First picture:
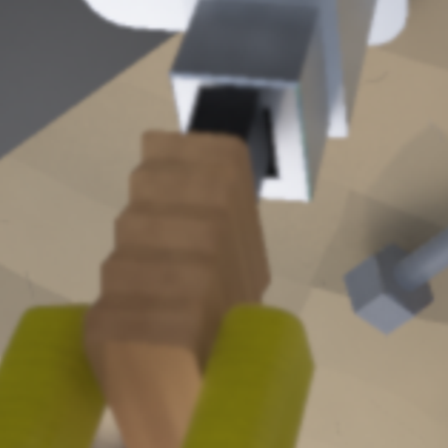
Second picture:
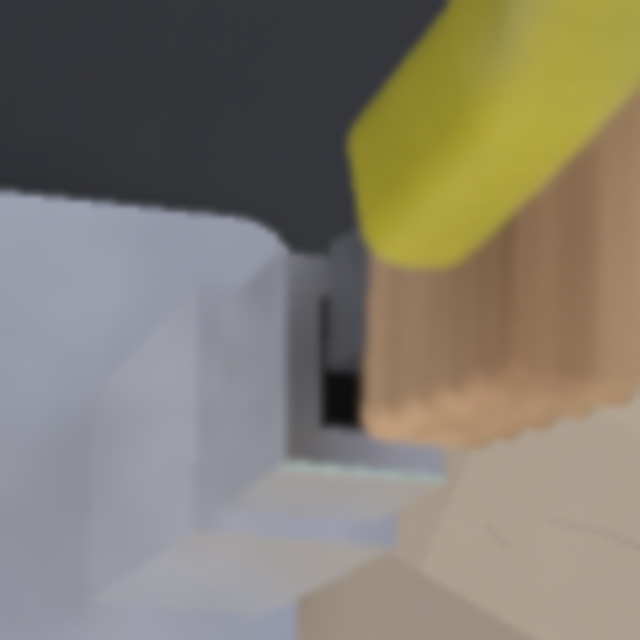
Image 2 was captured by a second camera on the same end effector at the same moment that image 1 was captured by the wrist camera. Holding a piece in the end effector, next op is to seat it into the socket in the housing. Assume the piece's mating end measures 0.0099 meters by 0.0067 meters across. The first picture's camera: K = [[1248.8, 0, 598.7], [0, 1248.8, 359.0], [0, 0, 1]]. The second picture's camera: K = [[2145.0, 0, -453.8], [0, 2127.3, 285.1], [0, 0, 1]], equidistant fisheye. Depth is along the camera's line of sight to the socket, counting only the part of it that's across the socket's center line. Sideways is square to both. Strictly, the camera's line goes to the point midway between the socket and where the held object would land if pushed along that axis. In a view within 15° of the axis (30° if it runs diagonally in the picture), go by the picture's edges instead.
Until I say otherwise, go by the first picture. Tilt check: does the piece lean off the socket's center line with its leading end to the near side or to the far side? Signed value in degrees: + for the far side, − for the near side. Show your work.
If it were straight, the piece would be seen about 41° from end-on
It's seen about 48° from end-on
Its tail end leans 48 - 41 = 7° to the far side, so its leading end points to the near side
Final answer: -7

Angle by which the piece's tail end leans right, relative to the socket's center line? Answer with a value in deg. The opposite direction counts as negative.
2

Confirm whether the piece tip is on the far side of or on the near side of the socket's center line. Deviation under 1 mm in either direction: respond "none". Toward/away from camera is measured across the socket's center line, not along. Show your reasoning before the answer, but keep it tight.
The first picture: leading end at (236, 117), socket at (243, 142)
The second picture: leading end at (366, 311), socket at (364, 365)
Let g be the gap along the axis, d the offset away from the first picture's camera, and s the offset to the right in the first picture
s ≈ -1.5 mm
In the first picture it looks -2.4 mm out along the axis: 0.67 g + 0.75 d + 0.01 s = -2.4
In the second picture it looks 2.6 mm out along the axis: 0.46 g - 0.76 d + 0.46 s = 2.6
Solving: g = 0.8 mm, d = -3.9 mm
Final answer: near side

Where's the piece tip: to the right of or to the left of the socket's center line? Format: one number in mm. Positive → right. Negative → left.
-1.5

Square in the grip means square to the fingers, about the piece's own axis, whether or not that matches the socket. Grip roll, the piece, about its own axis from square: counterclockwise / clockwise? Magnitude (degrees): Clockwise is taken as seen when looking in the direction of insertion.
7 degrees clockwise
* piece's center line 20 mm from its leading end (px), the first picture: (200, 256)
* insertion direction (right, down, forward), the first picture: [0.01, -0.75, 0.66]
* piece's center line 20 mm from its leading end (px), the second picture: (467, 260)
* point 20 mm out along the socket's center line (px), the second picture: (468, 286)
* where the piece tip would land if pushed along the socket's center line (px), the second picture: (362, 314)
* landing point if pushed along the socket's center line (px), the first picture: (237, 113)
